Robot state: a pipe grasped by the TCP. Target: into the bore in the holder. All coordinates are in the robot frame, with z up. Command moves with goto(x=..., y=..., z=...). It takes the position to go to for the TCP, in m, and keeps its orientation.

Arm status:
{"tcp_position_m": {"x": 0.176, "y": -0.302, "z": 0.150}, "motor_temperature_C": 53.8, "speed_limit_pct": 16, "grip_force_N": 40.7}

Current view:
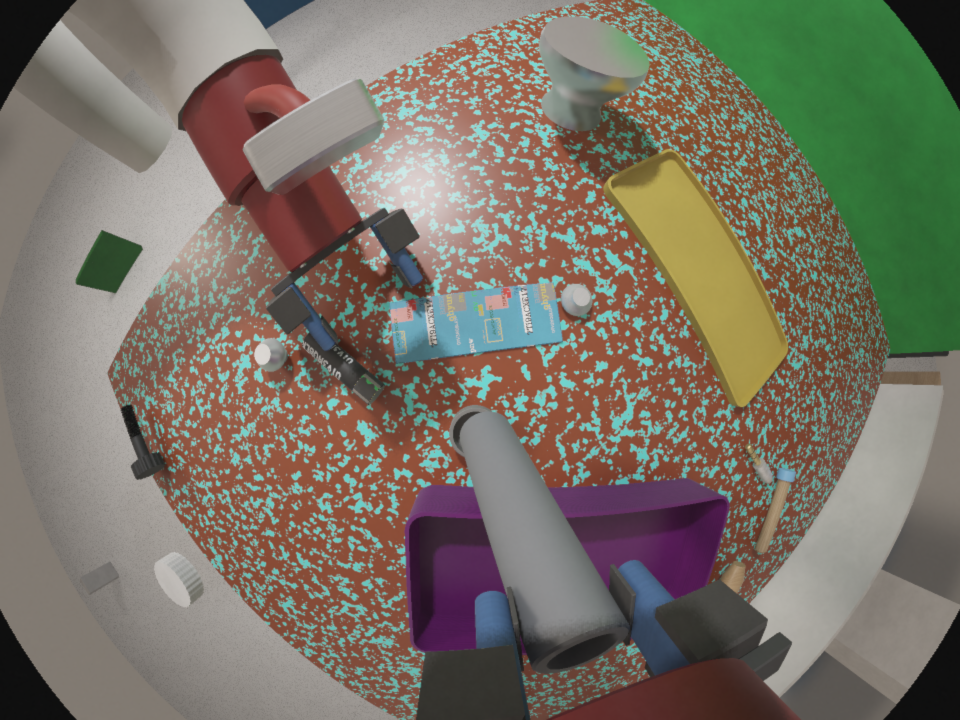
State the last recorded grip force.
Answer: 40.7 N
